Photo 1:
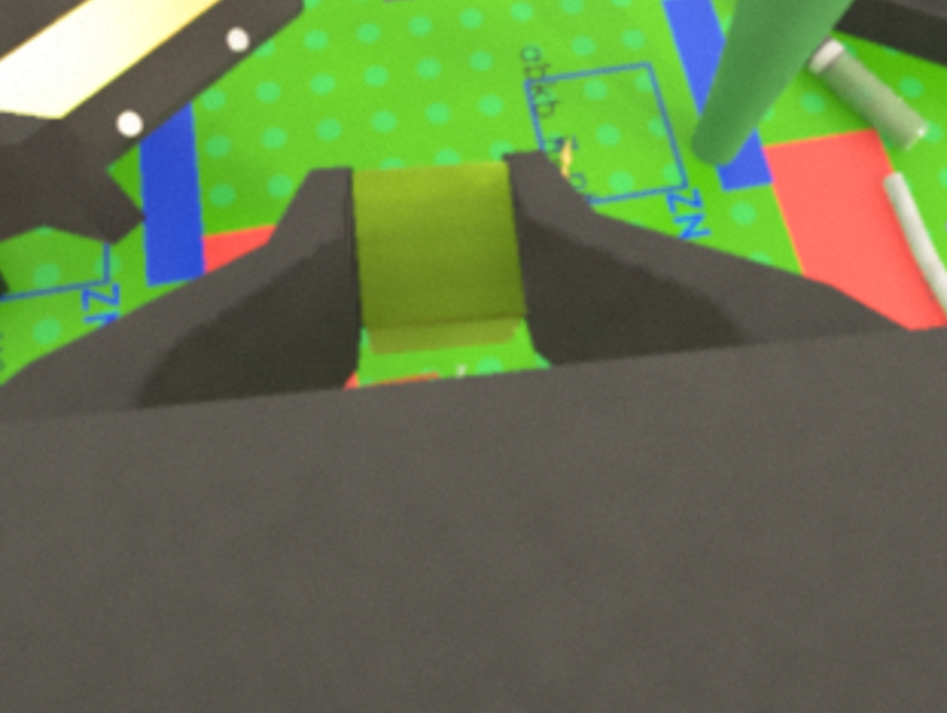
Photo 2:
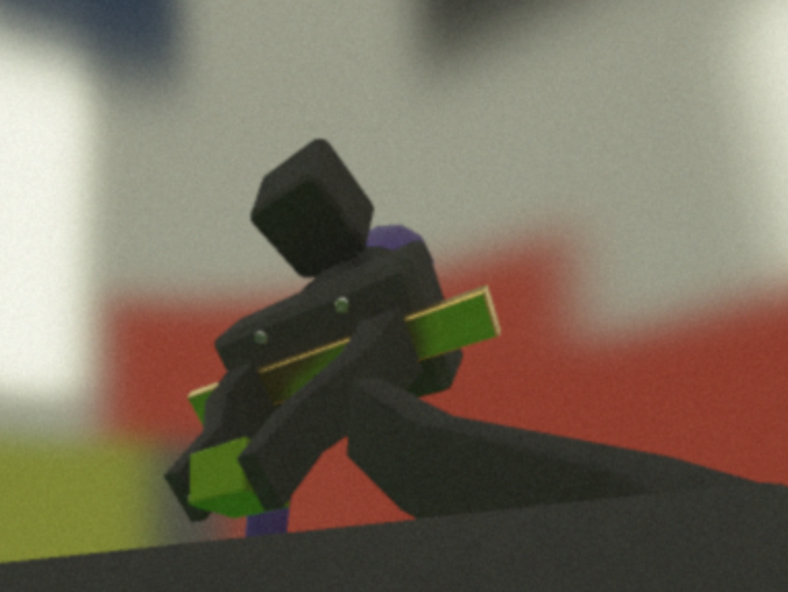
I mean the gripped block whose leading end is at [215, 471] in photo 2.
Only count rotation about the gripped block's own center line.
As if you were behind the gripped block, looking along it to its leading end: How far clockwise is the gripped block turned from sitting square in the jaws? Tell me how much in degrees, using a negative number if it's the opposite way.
2.8
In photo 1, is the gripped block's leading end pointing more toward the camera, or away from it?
away
